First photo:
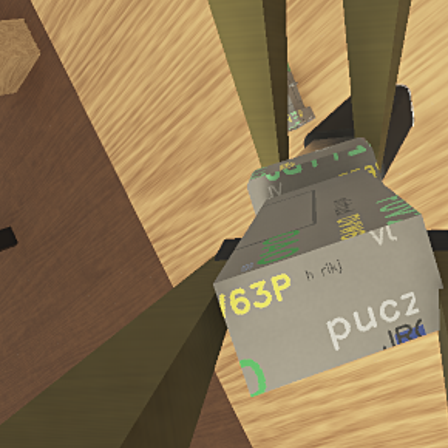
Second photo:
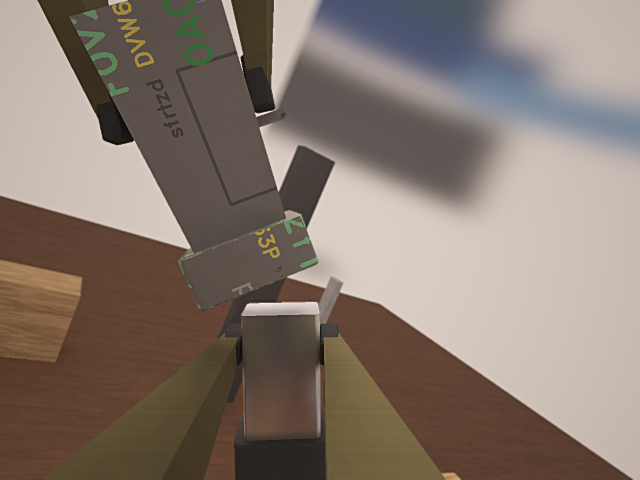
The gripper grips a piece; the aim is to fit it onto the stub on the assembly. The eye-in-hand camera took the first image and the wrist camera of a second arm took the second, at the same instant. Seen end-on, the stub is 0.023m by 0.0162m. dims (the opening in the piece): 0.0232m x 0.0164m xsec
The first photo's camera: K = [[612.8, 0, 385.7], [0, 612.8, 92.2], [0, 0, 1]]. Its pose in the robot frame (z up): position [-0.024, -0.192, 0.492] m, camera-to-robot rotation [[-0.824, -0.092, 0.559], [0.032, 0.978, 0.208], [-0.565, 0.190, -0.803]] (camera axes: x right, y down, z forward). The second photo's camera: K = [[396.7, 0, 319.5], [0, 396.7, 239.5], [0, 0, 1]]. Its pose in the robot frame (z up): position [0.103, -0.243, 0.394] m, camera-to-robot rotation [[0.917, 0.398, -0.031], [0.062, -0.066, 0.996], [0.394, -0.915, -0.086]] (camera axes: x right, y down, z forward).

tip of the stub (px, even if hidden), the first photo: [313, 196]
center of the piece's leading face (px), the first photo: [322, 198]
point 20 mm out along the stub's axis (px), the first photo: [291, 223]
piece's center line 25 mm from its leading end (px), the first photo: [325, 221]
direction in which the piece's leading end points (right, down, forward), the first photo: [-0.14, -0.06, 0.99]
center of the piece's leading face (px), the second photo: [258, 276]
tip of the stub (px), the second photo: [281, 308]
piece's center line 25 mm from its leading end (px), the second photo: [226, 198]
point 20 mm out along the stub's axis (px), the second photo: [280, 244]
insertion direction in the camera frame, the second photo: [0.01, 1.00, 0.07]
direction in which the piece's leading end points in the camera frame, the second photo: [0.34, 0.92, 0.19]
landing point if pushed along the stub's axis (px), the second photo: [259, 311]
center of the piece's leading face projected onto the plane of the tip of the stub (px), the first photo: [331, 185]

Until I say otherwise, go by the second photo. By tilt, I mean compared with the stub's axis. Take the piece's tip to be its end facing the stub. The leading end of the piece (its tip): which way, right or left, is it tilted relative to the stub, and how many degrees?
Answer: Right, 20°

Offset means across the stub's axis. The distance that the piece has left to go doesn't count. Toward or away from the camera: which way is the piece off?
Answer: Toward the camera

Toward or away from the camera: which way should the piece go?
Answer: Away from the camera

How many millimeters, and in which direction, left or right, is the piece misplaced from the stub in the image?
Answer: 6.9 mm, left

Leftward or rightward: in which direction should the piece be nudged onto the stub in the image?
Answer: Rightward

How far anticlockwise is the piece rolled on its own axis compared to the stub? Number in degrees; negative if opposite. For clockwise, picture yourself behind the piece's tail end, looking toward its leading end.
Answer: +8

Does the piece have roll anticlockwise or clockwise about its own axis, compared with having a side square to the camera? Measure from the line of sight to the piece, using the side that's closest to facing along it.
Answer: clockwise

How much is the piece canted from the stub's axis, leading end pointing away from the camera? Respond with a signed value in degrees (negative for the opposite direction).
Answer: +5

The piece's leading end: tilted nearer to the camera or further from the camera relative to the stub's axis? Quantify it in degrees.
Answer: 5 deg further

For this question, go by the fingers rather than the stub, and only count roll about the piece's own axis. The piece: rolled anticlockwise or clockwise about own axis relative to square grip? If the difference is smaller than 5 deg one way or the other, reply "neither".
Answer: anticlockwise

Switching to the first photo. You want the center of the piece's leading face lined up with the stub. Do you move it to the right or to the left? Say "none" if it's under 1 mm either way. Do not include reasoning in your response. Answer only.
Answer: left

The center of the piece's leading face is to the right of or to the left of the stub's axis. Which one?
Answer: right
